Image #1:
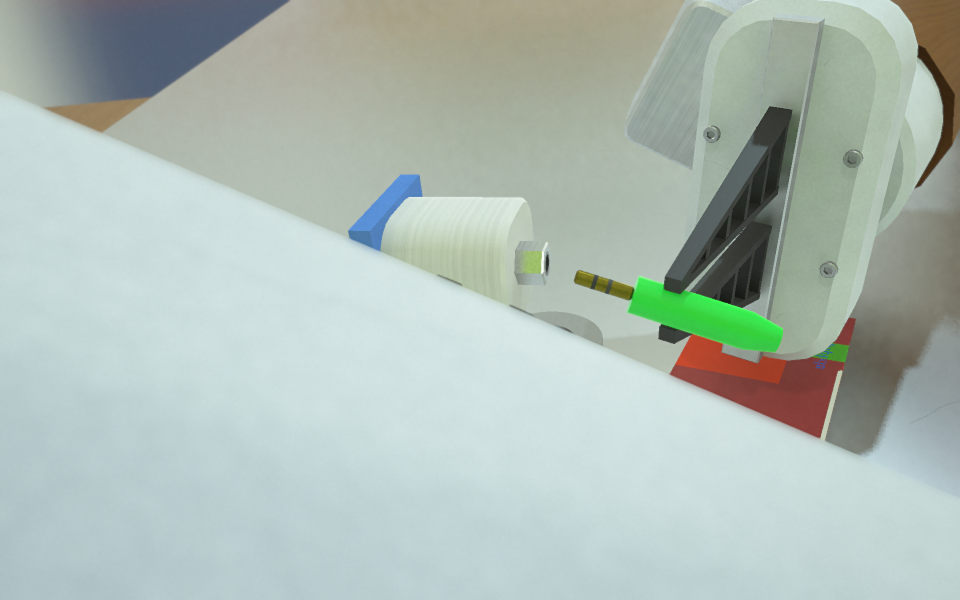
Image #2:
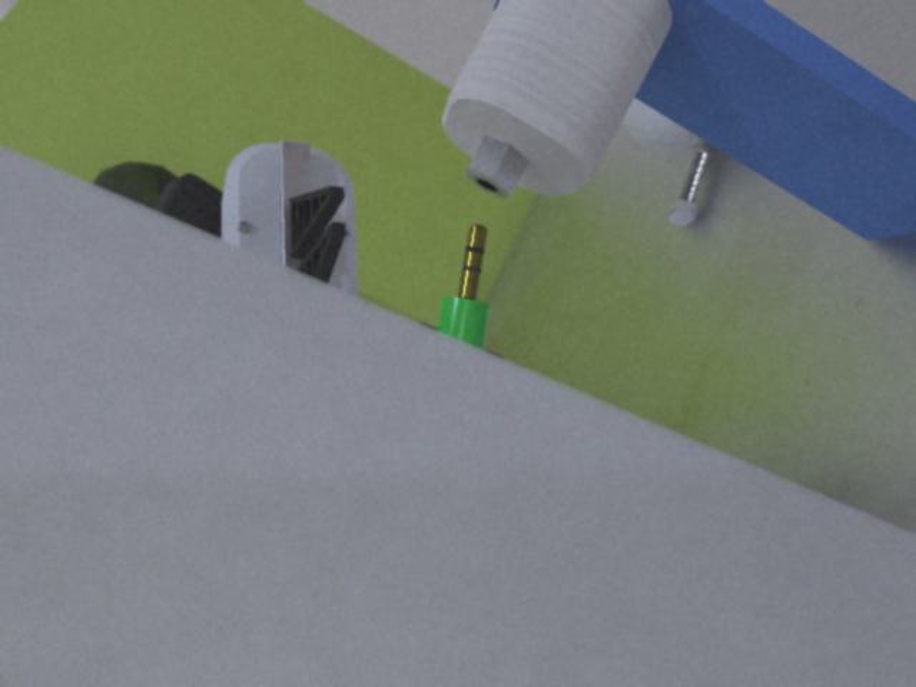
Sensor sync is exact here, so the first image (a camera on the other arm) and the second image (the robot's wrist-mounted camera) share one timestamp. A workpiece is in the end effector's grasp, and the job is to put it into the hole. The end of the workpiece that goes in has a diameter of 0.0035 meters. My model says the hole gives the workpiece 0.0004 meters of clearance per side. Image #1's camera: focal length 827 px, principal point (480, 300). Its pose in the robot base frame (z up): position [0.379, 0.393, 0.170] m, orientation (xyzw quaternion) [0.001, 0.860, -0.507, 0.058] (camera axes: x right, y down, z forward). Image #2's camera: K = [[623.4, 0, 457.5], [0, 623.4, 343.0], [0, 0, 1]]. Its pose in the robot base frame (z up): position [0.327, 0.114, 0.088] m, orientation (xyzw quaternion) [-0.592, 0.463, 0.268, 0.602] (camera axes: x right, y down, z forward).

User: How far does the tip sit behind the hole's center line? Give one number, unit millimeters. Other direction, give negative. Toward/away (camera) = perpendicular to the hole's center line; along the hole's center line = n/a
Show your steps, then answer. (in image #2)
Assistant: Image #2: tip at (478, 225), hole at (487, 185)
Image #1: tip at (575, 276), hole at (547, 263)
Let g be the gap along the axis, d the offset away from image #2's camera, and s the offset to the right in image #2
s ≈ 2.1 mm
In image #2 it looks 7.1 mm out along the axis: 0.96 g + 0.28 d = 7.1
In image #1 it looks 2.7 mm across the axis (down is positive): 0.51 d + 0.86 s = 2.7
Solving: g = 6.9 mm, d = 1.8 mm
Answer: +1.8

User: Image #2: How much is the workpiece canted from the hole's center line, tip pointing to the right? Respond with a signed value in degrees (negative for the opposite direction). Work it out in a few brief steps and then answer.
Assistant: Tip at (478, 225)
20 mm back along its center line: (461, 332)
If it were straight, that would be at (428, 321)
The difference has a component of 34.3 px to the right
At about 5.45 px/mm, that's 34.3 / 5.45 = 6.3 mm
Its back end leans asin(6.3 / 20) = 18° that way, so its tip points to the left
Answer: -18
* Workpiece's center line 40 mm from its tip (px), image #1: (742, 328)
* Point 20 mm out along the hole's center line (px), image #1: (632, 265)
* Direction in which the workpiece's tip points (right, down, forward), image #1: [-0.95, -0.31, 0.10]
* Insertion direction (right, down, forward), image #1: [-0.96, -0.04, 0.27]
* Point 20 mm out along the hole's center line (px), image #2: (435, 282)
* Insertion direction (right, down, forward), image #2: [0.46, -0.88, 0.04]
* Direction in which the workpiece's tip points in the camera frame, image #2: [0.16, -0.99, 0.01]
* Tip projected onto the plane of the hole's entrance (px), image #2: (496, 193)
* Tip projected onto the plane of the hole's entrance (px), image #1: (546, 275)

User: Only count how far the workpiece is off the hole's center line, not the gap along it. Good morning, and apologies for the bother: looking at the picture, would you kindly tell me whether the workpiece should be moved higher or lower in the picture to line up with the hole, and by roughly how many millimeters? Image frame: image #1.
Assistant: Higher, by 2.7 mm
